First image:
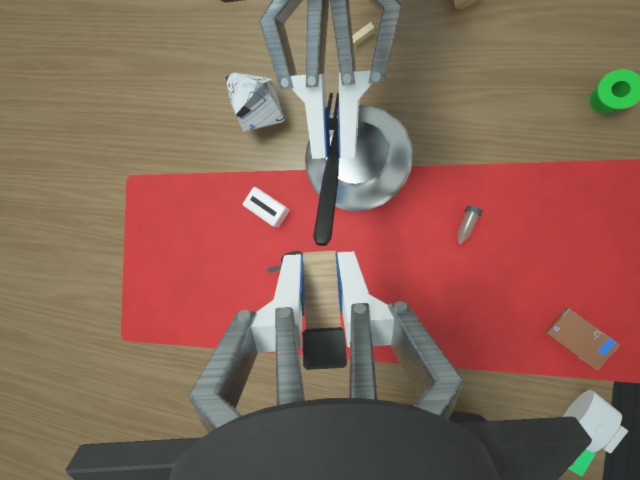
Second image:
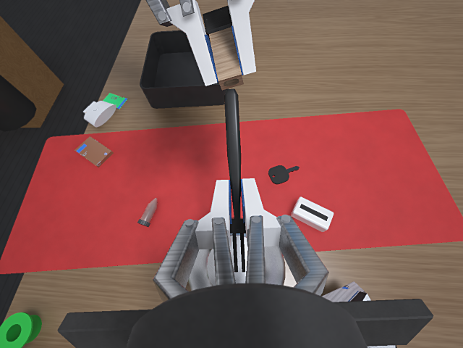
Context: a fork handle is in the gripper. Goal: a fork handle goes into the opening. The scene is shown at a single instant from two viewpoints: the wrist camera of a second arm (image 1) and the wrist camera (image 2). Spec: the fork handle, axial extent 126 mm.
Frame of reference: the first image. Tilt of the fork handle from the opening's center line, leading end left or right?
left
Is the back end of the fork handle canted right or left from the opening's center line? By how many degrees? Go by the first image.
right, 9.8°
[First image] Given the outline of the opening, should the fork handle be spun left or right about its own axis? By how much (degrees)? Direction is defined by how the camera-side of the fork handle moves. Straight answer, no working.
right, 2.3°
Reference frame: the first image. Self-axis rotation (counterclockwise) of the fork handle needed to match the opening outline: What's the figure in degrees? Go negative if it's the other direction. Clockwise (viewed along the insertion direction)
2.3
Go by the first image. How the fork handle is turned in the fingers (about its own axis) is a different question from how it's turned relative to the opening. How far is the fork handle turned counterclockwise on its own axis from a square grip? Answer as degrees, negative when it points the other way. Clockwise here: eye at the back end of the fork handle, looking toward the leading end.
5.4
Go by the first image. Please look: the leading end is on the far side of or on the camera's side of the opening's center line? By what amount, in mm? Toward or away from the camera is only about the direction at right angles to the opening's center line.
camera's side, 1 mm
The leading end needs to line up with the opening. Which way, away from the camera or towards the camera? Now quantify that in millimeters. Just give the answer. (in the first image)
away, 1 mm
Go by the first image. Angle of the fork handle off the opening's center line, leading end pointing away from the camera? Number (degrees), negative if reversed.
-11.5
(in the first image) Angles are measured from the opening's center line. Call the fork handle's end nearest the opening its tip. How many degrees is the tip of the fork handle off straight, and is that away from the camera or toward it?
11.5°, toward the camera
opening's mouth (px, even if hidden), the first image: (319, 254)
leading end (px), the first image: (321, 244)
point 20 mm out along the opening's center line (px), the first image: (317, 218)
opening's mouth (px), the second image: (231, 82)
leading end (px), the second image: (230, 89)
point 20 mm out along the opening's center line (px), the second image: (237, 109)
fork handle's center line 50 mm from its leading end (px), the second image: (234, 163)
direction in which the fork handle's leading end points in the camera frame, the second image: [-0.05, -1.00, -0.06]
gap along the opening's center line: 5 mm
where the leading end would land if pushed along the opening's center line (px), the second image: (229, 82)
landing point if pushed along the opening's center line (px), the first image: (321, 254)
